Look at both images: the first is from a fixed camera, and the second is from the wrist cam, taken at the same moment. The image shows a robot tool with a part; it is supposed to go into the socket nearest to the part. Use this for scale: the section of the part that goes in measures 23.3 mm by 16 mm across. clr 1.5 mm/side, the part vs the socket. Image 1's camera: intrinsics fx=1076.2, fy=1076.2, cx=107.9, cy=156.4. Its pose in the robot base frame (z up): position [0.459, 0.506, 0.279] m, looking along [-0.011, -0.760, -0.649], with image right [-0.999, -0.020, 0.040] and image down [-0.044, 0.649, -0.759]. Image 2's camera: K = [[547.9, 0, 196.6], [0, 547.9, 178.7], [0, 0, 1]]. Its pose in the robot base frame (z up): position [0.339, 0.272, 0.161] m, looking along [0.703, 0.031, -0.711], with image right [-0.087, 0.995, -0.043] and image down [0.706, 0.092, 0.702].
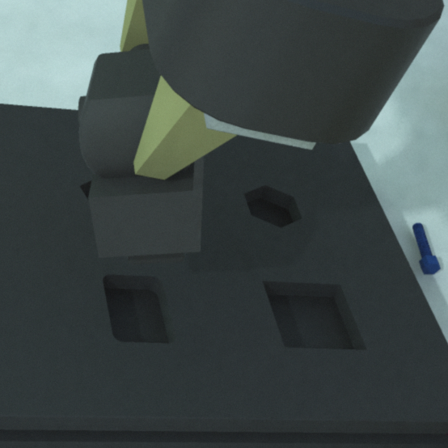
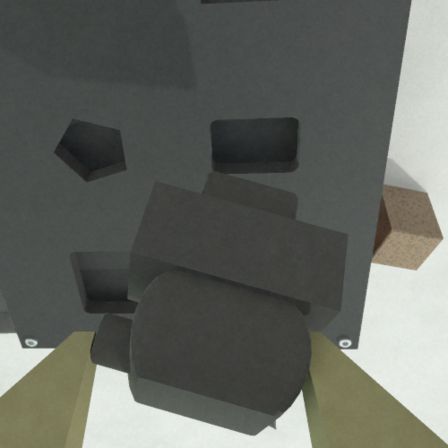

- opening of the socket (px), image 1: (138, 307)
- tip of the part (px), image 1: (159, 240)
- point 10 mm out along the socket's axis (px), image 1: (146, 284)
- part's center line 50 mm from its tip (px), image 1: (136, 82)
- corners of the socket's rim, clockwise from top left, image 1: (101, 274), (161, 276), (177, 343), (114, 341)
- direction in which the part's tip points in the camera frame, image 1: [0.14, 0.86, 0.49]
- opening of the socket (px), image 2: (254, 146)
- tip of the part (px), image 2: (248, 198)
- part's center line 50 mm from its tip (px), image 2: (203, 395)
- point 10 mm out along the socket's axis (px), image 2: (255, 165)
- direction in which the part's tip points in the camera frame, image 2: [0.24, -0.79, 0.56]
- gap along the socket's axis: 26 mm
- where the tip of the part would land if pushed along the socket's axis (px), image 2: (246, 146)
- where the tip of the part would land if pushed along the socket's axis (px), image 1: (138, 301)
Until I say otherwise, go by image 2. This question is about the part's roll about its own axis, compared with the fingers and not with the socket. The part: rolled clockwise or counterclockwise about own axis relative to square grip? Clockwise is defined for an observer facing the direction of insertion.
clockwise
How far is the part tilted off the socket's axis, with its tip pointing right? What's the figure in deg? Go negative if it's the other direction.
+12.5
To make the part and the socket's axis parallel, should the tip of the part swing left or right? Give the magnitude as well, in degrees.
left, 12.5 degrees
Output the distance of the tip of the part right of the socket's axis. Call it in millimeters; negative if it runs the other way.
-2
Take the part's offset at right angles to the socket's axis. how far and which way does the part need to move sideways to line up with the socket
2 mm right
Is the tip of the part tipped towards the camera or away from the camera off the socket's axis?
towards
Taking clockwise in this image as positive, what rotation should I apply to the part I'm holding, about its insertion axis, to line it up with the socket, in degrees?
-14.2°
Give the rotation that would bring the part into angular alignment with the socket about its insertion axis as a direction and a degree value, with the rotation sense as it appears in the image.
anticlockwise 14.2 deg
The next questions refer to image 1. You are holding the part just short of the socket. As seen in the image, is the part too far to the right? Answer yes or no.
No
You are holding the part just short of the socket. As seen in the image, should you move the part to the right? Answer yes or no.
Yes
